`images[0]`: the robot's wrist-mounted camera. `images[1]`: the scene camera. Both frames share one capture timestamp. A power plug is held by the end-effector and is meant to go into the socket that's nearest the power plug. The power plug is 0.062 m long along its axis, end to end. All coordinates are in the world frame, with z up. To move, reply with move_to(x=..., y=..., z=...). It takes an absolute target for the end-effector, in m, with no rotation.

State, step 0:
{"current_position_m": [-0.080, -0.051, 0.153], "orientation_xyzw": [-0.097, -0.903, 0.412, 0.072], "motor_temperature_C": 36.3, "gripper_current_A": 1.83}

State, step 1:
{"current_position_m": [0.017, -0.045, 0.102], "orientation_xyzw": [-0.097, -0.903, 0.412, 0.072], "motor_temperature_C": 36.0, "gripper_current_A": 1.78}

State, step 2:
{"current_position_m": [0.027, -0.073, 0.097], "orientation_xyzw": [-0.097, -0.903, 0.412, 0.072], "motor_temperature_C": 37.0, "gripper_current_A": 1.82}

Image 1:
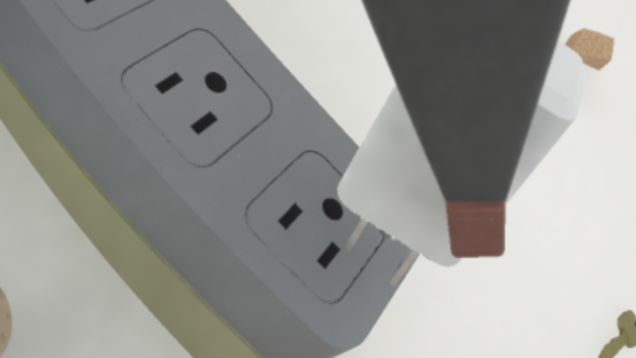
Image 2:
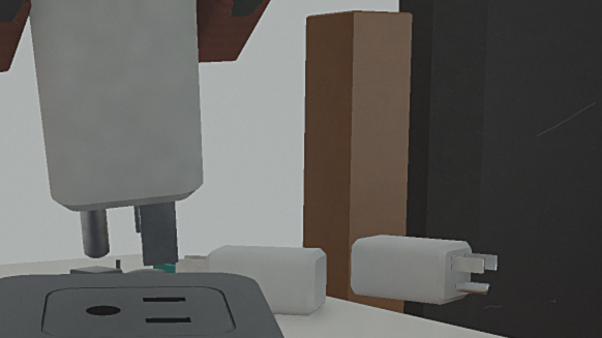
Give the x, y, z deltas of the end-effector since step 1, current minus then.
[0.010, -0.028, -0.005]
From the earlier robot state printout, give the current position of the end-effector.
[0.027, -0.073, 0.097]
